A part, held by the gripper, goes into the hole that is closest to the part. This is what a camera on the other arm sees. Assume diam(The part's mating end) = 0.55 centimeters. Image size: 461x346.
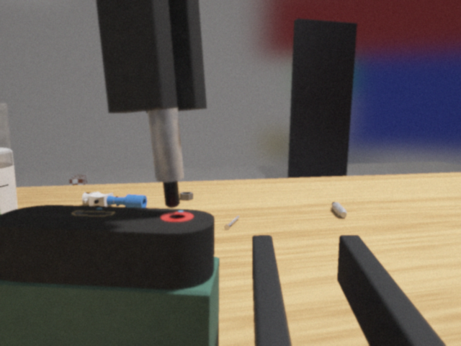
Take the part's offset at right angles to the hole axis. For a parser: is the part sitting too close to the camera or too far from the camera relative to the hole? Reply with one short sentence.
It is too far from the camera.
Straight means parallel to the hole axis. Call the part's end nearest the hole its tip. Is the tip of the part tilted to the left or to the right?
The tip is tilted to the right.
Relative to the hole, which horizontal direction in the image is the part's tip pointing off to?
Right
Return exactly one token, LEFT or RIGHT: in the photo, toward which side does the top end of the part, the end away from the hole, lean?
LEFT
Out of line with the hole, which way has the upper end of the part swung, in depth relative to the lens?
Toward the lens
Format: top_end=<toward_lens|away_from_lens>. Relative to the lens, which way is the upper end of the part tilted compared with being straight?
top_end=toward_lens
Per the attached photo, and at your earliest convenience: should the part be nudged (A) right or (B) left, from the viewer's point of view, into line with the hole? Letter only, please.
A
